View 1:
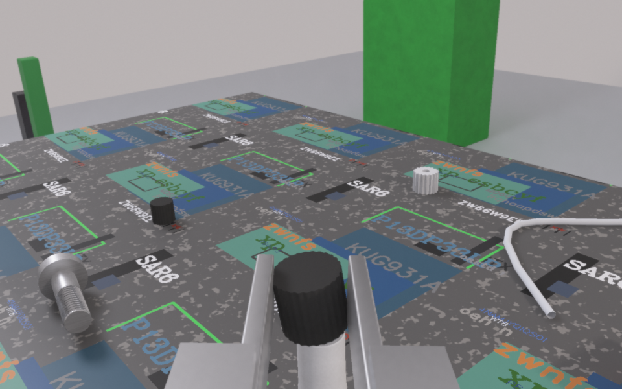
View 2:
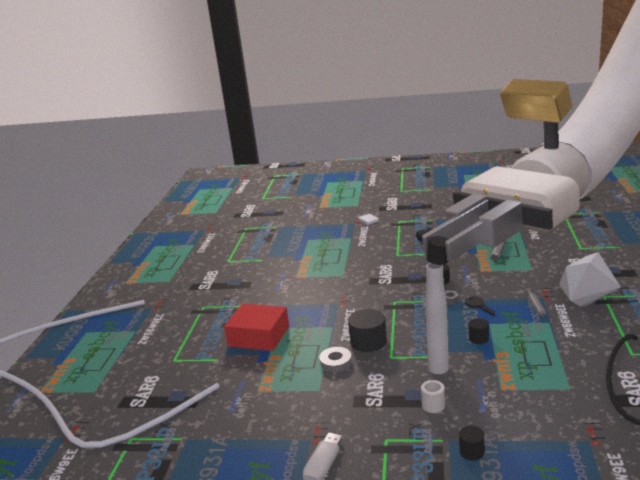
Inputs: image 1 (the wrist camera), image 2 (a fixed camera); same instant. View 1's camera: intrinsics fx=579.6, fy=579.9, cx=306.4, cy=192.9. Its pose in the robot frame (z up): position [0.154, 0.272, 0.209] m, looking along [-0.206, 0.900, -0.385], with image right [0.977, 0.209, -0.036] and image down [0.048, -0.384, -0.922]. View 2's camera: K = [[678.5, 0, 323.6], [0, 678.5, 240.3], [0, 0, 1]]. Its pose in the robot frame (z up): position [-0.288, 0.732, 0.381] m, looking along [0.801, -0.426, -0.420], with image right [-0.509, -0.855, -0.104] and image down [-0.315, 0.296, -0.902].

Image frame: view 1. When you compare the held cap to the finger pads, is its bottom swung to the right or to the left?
Right
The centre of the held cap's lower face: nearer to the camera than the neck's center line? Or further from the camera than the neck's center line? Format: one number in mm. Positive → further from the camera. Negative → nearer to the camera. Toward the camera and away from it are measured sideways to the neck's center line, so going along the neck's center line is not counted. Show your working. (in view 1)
View 1: bottom at (315, 322), neck at (320, 331)
View 2: bottom at (437, 259), neck at (434, 265)
Let g be the gap along the axis, d the offset away from view 1's camera, and s the offset to the right in view 1
s ≈ -1.3 mm
In view 1 it looks 2.5 mm out along the axis: 0.81 g + 0.59 d = 2.5
In view 2 it looks 5.3 mm out along the axis: 0.89 g - 0.36 d + 0.3 s = 5.3
Solving: g = 5.2 mm, d = -2.9 mm
Final answer: -2.9
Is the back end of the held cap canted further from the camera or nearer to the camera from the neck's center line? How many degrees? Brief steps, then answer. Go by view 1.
If it were straight, the held cap would be seen about 55° from end-on
It's seen about 51° from end-on
Its back end leans 55 - 51 = 4° nearer to the camera, so its bottom points further from the camera
Final answer: Nearer, 4 deg
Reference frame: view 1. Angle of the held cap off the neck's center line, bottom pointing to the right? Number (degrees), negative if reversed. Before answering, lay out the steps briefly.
Bottom at (315, 322)
10 mm back along its center line: (310, 294)
If it were straight, that would be at (314, 292)
The difference has a component of 4.3 px to the left
At about 3.63 px/mm, that's 4.3 / 3.63 = 1.2 mm
Its back end leans asin(1.2 / 10) = 7° that way, so its bottom points to the right
Final answer: 7
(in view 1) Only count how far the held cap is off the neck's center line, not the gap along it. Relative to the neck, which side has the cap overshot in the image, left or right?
Left
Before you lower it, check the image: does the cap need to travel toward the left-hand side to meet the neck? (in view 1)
No
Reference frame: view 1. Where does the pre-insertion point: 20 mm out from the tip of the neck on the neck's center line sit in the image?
(318, 271)
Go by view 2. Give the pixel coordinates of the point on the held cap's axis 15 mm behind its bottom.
(439, 244)
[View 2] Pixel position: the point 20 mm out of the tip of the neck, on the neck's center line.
(433, 244)
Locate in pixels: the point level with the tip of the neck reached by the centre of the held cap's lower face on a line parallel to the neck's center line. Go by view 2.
(437, 264)
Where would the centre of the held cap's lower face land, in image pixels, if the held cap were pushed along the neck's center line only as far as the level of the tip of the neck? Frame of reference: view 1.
(316, 337)
